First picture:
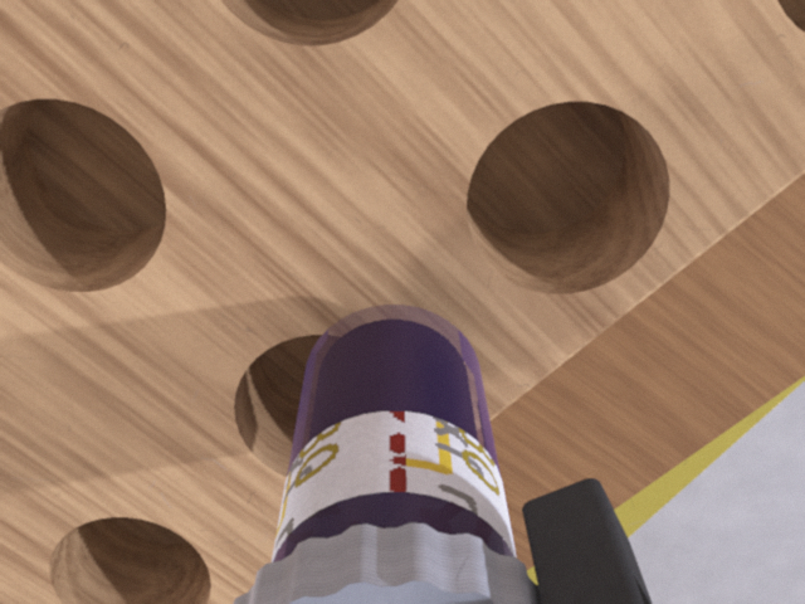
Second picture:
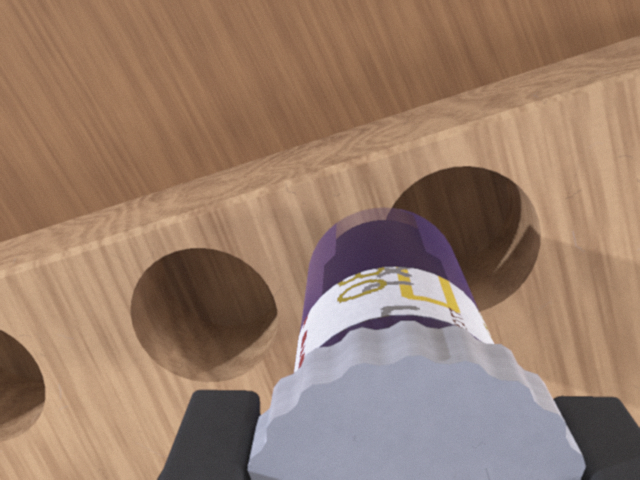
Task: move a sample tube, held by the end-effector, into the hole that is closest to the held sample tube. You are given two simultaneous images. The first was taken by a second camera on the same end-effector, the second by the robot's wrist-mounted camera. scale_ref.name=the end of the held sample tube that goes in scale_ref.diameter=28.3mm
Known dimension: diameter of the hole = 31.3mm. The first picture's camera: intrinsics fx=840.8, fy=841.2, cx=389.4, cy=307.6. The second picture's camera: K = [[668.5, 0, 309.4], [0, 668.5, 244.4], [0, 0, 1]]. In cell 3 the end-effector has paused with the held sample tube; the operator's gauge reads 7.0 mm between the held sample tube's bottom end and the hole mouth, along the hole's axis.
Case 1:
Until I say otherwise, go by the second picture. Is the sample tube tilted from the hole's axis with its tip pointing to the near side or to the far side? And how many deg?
0°

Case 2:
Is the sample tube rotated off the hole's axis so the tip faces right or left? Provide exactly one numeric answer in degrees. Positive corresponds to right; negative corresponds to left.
0

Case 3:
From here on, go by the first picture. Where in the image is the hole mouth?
(323, 413)

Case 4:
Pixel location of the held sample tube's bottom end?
(392, 380)

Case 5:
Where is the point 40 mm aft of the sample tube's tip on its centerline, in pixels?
(394, 555)

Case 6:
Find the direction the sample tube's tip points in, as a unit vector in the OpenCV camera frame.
[0.00, -0.44, 0.90]

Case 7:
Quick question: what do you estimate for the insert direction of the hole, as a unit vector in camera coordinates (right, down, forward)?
[0.00, -0.44, 0.90]

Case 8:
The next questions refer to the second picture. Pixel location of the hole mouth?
(460, 243)

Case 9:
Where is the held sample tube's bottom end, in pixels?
(381, 276)

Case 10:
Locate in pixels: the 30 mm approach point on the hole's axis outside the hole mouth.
(491, 308)

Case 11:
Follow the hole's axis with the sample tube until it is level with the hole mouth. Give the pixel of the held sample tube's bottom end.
(380, 263)

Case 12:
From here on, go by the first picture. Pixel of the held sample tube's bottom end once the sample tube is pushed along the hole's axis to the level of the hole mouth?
(392, 358)

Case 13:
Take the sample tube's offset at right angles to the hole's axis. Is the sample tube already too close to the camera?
Yes
